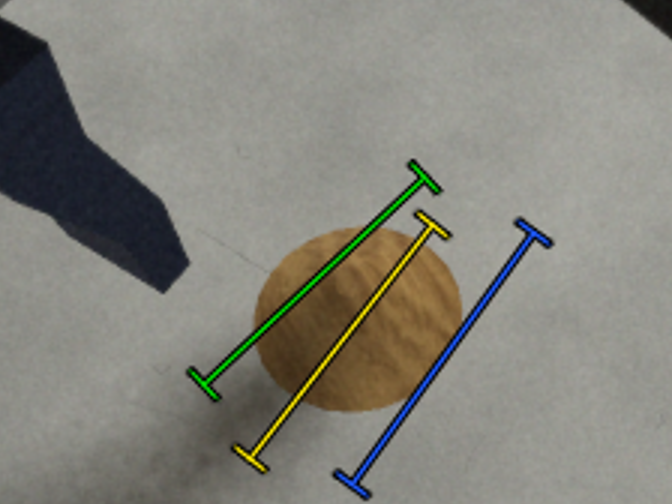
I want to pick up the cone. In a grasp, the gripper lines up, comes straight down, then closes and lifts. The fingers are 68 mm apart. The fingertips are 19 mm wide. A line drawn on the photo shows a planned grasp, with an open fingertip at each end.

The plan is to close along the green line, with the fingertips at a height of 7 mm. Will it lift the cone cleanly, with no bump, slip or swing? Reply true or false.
false
